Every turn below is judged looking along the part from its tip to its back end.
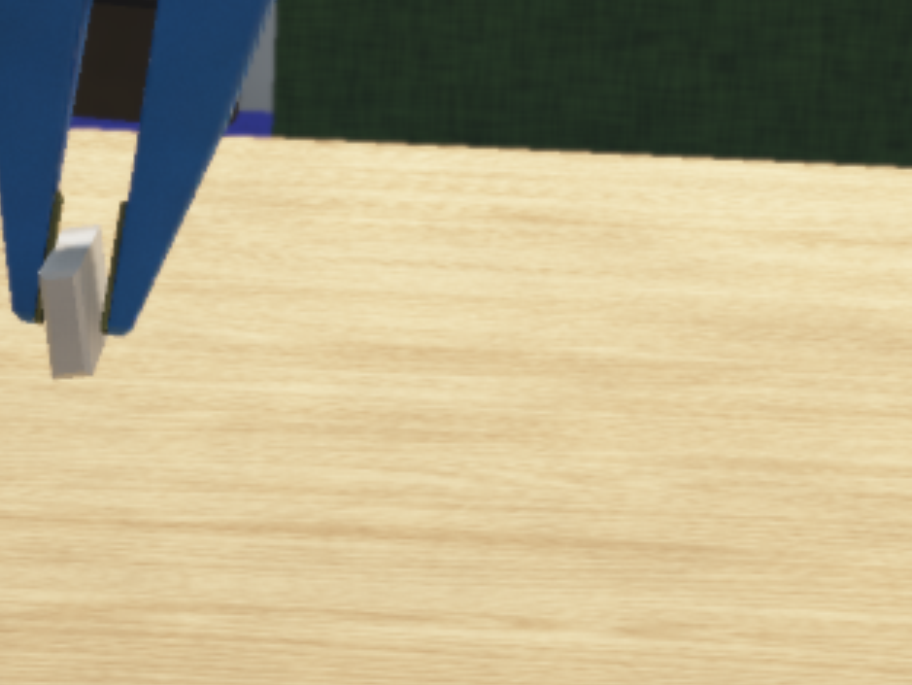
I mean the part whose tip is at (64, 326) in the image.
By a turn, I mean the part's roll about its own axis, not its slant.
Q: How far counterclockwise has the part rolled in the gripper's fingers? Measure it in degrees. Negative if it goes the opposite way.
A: 15.6
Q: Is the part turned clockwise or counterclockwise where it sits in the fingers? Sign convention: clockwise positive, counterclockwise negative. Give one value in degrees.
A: -15.6
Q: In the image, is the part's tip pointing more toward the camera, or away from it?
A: Toward
